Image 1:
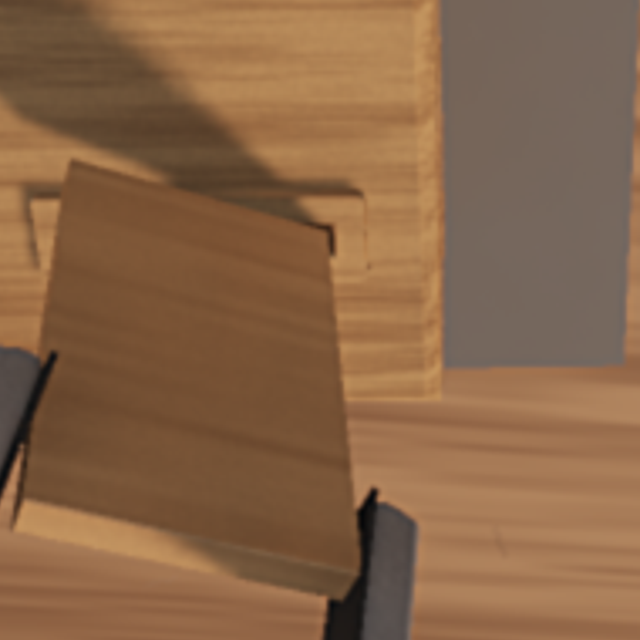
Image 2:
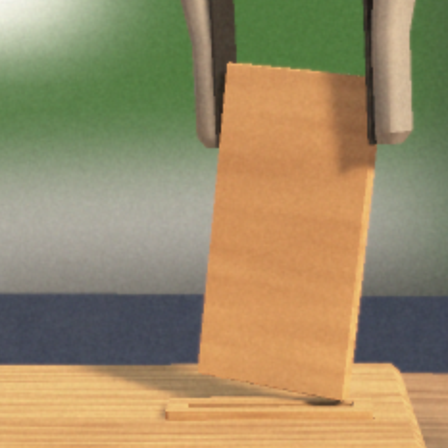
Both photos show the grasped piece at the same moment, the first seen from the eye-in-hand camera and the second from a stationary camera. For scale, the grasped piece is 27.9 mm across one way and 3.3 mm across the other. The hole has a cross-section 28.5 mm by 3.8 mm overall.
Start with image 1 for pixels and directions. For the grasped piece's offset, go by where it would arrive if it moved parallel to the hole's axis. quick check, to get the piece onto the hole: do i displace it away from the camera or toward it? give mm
away from the camera, 5.4 mm
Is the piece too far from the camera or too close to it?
Too close to the camera, by 5.4 mm.
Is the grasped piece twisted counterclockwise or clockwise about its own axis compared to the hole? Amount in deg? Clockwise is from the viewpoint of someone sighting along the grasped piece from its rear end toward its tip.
clockwise, 23°
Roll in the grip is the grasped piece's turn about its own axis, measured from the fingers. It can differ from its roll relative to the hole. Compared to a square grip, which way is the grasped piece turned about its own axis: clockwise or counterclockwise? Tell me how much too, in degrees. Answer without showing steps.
counterclockwise, 6°
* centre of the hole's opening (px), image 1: (201, 241)
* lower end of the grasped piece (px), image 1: (197, 207)
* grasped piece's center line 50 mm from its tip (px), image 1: (191, 509)
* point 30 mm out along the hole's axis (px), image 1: (162, 405)
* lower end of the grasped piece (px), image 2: (271, 385)
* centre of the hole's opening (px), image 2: (269, 404)
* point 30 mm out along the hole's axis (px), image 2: (267, 232)
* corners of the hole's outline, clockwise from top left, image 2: (188, 402), (351, 401), (352, 406), (186, 406)
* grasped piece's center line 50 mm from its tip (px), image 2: (301, 102)
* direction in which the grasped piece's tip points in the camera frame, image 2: [-0.09, 0.98, 0.15]
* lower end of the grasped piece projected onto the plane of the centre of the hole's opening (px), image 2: (271, 397)
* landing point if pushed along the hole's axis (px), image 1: (200, 197)
